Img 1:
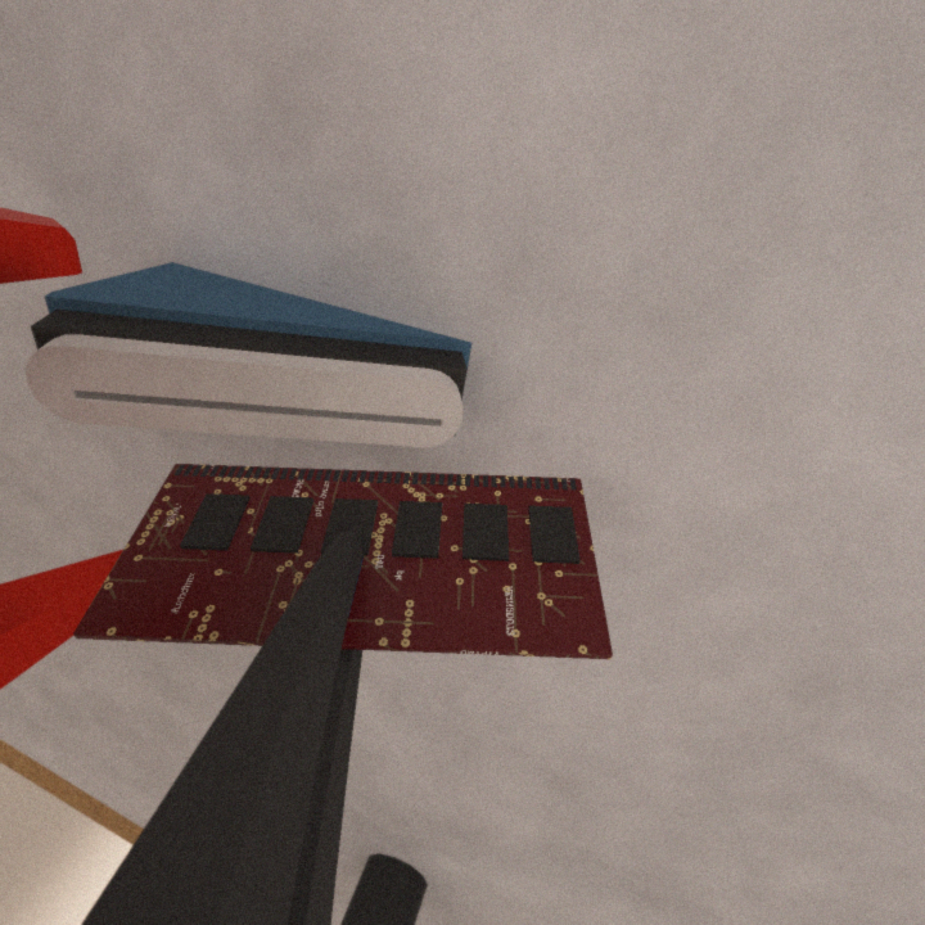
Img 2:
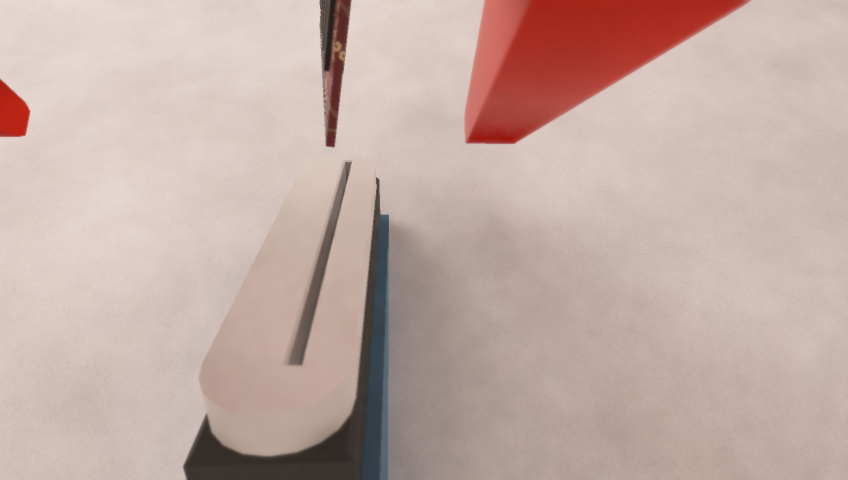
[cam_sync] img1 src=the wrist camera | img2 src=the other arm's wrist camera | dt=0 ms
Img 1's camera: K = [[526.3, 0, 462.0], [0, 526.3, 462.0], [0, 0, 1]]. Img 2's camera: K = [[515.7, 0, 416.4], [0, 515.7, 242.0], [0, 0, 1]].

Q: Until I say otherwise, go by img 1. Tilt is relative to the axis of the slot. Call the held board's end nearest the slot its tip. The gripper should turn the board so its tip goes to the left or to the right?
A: So the tip goes to the left.
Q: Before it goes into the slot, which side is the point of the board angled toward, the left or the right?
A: It's angled toward the right.
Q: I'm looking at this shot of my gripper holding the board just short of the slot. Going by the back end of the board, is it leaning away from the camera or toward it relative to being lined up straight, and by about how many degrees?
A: Away from the camera, 11°
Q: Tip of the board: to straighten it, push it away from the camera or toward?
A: Away
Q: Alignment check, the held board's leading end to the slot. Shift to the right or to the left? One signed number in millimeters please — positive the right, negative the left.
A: -28.7
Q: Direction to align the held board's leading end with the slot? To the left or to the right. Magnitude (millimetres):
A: left, 28.7 mm
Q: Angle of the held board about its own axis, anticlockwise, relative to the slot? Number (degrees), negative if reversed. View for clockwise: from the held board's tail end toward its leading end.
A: +8
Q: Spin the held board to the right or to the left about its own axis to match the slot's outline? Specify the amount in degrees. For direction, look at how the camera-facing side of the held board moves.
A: right, 8°
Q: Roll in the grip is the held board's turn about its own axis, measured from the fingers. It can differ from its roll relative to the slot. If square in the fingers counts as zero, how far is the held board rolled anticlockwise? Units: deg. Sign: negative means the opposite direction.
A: -1
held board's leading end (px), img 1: [378, 472]
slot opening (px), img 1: [268, 410]
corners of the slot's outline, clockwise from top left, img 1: [81, 391], [435, 420], [434, 426], [83, 399]
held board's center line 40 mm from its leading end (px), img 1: [345, 632]
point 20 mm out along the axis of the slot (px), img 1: [253, 451]
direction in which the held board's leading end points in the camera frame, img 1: [0.03, -0.70, 0.72]
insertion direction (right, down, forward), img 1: [-0.12, -0.57, 0.81]
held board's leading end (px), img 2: [324, 69]
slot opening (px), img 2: [331, 225]
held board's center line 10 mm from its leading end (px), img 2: [328, 27]
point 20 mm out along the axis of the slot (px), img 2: [324, 138]
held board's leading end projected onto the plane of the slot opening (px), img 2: [333, 180]
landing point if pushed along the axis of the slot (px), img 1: [379, 410]
